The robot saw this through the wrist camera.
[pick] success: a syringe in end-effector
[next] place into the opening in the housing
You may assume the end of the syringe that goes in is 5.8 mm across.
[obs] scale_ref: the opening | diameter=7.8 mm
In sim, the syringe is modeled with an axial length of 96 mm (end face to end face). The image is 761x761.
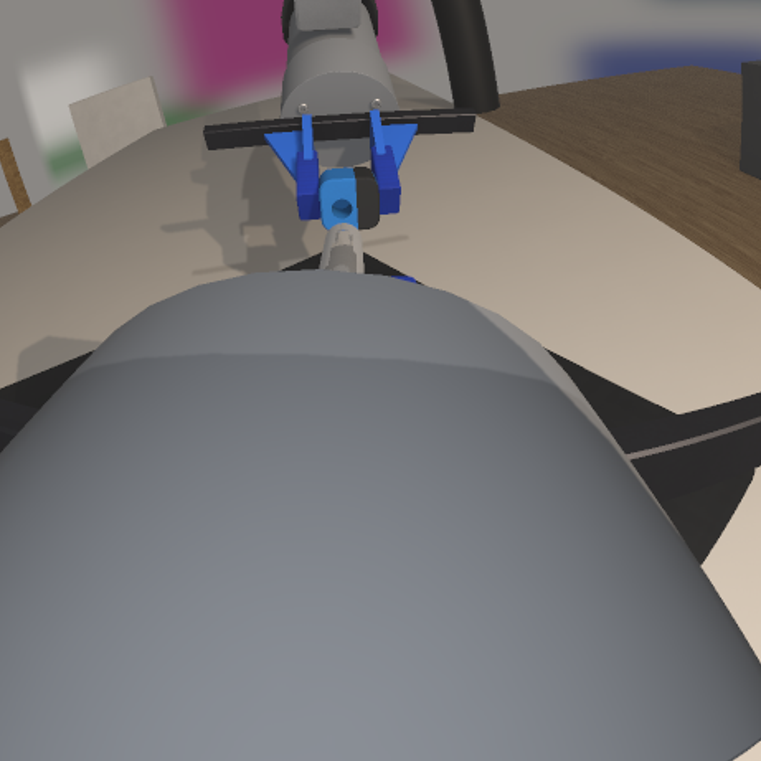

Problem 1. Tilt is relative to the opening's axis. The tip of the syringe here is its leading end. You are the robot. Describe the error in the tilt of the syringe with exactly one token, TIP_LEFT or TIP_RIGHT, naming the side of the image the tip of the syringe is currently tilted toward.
TIP_RIGHT
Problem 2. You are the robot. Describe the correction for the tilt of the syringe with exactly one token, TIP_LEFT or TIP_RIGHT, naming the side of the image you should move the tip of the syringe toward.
TIP_LEFT
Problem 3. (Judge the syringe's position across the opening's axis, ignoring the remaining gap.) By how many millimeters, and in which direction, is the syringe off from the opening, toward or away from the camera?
2 mm away from the camera
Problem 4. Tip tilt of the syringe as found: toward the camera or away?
As found, the tip is tilted 7° away from the camera.
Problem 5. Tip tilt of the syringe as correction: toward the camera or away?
As correction, the tip should be tilted 7° toward the camera.
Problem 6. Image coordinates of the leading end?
(344, 229)
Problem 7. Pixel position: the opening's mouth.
(341, 209)
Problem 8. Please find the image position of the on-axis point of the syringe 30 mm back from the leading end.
(342, 257)
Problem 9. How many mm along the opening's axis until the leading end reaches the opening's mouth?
16 mm
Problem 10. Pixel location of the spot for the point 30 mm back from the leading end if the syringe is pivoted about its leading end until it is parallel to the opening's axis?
(349, 269)
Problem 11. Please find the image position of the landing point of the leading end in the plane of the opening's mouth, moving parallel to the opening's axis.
(342, 213)
